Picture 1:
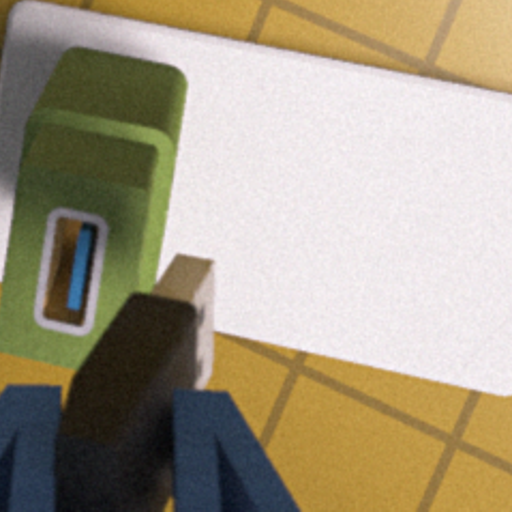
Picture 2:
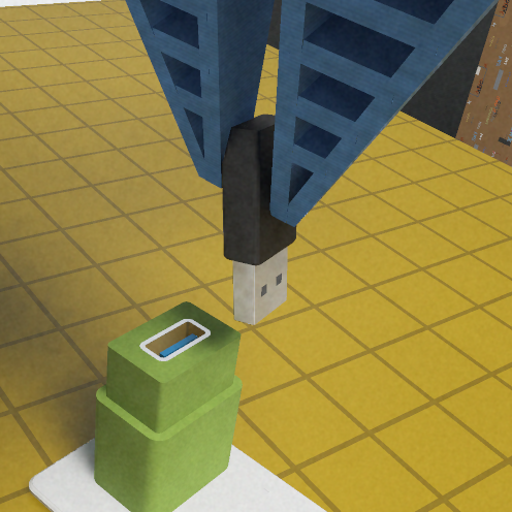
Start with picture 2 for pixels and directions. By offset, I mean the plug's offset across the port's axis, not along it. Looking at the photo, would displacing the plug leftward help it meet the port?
Yes

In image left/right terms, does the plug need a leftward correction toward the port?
Yes

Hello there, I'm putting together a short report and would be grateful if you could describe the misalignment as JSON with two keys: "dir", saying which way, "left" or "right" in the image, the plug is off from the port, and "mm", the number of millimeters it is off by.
{"dir": "right", "mm": 15.3}

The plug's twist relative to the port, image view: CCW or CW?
CCW

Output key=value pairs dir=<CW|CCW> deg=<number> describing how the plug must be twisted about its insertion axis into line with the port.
dir=CW deg=7

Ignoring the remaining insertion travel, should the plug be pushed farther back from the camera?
Yes.

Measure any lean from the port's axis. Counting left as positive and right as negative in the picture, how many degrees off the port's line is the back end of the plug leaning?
8°

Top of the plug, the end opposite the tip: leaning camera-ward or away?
Away

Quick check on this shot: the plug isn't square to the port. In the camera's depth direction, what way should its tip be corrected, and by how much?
Away from the camera, 8°
